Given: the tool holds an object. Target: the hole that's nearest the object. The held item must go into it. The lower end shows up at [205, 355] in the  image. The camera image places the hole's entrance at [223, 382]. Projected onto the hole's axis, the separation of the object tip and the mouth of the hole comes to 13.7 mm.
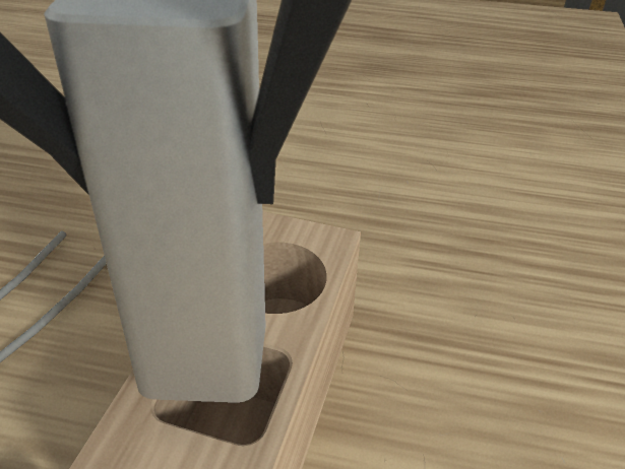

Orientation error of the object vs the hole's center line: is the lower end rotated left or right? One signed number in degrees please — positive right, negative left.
-1.8
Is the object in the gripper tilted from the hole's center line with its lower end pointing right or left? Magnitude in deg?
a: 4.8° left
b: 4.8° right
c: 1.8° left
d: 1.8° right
c
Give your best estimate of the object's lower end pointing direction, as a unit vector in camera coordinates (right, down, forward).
[-0.03, 0.78, 0.63]
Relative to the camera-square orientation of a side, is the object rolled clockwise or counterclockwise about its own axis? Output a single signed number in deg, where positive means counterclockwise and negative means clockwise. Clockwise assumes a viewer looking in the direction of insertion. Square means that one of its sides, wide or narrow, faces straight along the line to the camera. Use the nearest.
-14.7
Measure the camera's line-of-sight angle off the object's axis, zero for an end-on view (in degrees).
40.9°
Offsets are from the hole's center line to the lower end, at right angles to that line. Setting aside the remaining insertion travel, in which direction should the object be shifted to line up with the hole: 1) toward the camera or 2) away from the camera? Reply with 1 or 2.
1
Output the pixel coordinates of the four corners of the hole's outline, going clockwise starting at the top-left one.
[196, 328], [294, 353], [256, 448], [146, 415]
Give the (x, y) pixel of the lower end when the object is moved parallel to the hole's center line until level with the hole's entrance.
[209, 377]
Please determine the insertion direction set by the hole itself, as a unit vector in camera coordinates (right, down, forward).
[-0.01, 0.74, 0.67]
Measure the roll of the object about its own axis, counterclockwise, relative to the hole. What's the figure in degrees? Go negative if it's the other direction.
15.6
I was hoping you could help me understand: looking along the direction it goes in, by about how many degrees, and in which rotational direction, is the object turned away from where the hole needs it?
15.6° counterclockwise
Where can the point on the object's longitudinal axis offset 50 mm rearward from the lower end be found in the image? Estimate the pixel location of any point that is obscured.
[191, 244]
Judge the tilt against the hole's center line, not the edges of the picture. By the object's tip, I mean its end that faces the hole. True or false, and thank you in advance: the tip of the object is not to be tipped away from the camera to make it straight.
False
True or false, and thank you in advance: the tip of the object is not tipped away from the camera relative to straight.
True
